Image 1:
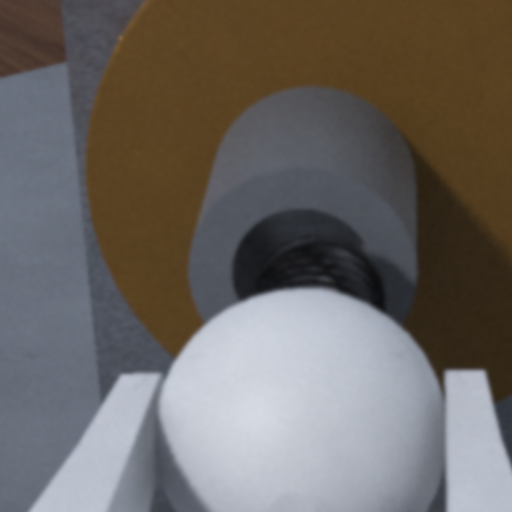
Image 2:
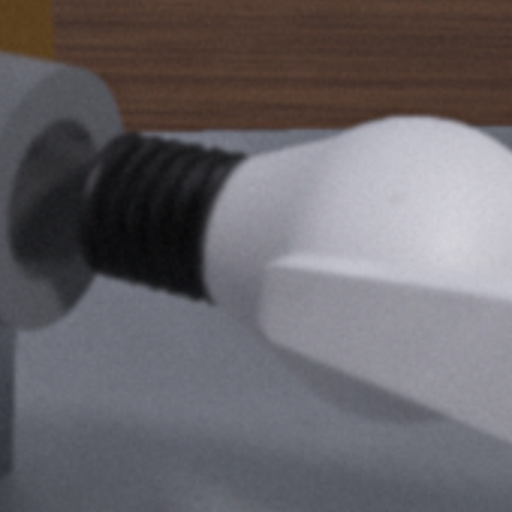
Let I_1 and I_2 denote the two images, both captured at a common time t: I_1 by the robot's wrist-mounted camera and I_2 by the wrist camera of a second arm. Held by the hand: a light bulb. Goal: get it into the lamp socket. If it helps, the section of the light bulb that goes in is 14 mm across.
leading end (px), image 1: [320, 292]
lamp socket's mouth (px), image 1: [302, 274]
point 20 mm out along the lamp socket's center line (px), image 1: [292, 358]
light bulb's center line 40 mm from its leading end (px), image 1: [294, 492]
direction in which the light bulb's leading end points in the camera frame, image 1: [0.00, -0.42, 0.91]
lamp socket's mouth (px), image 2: [54, 200]
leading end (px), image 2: [114, 203]
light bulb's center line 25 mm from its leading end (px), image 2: [354, 259]
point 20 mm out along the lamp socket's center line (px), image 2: [241, 242]
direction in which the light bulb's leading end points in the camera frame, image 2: [-0.80, -0.28, 0.54]
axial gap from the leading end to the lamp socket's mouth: 5 mm
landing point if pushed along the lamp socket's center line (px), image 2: [67, 192]
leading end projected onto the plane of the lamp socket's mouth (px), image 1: [322, 272]

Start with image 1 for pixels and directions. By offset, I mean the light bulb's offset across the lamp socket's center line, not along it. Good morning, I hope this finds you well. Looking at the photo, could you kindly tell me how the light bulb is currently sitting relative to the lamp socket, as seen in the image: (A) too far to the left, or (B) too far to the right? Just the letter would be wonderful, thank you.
B

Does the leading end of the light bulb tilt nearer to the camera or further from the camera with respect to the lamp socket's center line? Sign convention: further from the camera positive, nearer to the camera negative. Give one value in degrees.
0

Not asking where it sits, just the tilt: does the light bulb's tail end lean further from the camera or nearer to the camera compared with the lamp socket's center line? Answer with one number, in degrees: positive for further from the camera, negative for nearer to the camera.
0
